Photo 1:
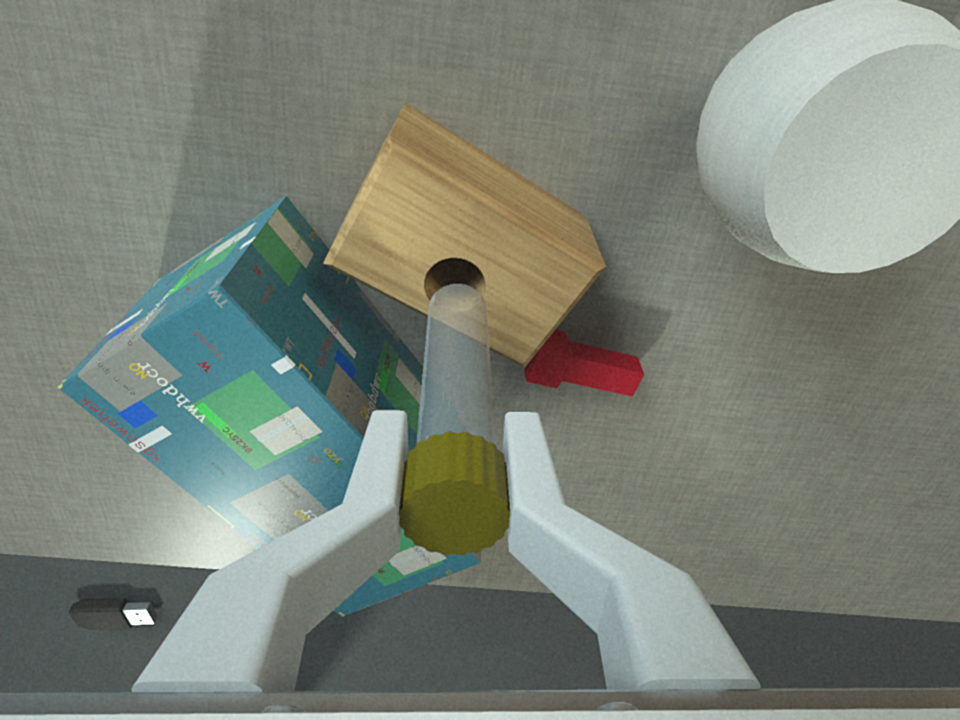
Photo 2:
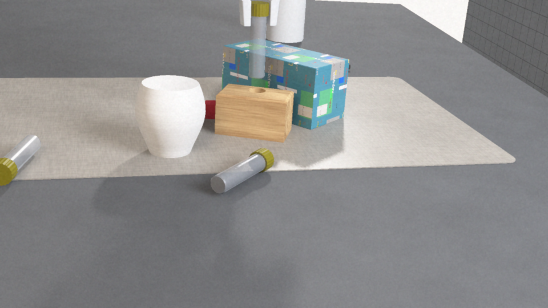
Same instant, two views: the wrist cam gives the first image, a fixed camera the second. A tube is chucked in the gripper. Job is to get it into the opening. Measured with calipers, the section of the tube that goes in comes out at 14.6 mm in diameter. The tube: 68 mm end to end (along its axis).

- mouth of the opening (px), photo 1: (454, 285)
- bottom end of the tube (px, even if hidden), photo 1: (457, 307)
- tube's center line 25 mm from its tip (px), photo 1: (457, 365)
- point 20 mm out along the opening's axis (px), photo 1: (452, 324)
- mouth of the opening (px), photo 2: (256, 90)
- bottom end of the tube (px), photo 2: (256, 76)
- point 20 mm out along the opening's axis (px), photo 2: (257, 69)
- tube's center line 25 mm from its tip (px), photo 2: (257, 50)
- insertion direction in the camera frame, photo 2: [-0.06, 0.93, 0.36]
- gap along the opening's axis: 13 mm
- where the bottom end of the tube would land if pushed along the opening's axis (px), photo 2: (255, 90)
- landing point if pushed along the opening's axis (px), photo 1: (459, 283)
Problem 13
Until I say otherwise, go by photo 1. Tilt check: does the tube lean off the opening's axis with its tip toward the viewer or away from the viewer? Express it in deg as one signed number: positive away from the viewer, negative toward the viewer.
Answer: 0
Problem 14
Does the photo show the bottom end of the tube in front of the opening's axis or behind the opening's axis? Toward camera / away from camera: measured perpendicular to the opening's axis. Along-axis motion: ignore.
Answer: in front
